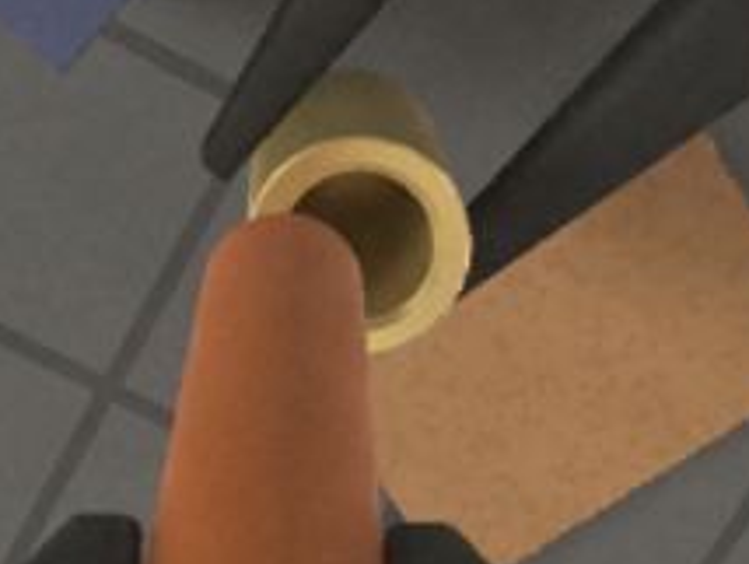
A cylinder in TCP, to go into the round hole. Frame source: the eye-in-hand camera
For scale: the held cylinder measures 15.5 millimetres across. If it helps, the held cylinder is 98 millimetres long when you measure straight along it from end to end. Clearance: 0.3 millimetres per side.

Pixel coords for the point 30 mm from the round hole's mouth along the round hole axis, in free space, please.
(368, 324)

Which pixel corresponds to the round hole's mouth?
(357, 248)

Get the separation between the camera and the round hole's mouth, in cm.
22.2 cm

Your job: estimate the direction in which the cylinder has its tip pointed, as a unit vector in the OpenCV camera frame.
[0.04, -0.33, 0.94]

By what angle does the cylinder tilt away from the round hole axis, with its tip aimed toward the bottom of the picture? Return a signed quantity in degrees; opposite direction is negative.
0

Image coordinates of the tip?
(282, 291)

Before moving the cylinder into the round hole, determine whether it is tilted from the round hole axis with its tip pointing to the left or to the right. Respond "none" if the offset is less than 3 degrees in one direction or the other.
none

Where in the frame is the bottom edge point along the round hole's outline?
(356, 322)
